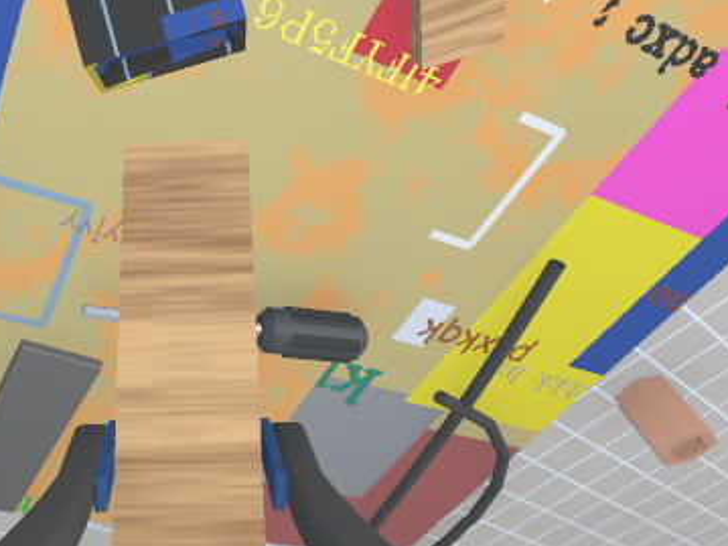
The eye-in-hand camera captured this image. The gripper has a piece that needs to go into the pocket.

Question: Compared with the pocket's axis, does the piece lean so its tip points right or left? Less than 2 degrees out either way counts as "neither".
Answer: Right
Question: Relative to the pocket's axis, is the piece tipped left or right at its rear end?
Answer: Left
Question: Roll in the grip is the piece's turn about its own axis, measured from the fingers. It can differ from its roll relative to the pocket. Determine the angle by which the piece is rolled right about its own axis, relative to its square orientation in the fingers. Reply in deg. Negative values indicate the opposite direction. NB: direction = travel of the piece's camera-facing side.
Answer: -5
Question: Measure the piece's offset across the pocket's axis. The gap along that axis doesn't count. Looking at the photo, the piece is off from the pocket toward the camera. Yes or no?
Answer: No
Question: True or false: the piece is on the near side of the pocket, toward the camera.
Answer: False
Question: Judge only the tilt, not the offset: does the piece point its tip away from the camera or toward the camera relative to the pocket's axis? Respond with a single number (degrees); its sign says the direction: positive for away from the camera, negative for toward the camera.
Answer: 20
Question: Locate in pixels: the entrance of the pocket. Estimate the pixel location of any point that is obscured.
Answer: [168, 58]
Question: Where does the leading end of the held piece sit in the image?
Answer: [187, 152]
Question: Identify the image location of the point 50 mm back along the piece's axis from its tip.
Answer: [189, 411]
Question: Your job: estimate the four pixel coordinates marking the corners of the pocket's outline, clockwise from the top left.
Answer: [103, 67], [230, 29], [230, 49], [112, 84]
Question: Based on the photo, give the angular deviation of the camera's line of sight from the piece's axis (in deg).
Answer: 58 degrees
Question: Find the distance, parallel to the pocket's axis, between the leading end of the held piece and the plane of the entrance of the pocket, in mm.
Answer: 17.8 mm
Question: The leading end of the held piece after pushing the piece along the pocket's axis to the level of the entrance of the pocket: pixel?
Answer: [163, 64]
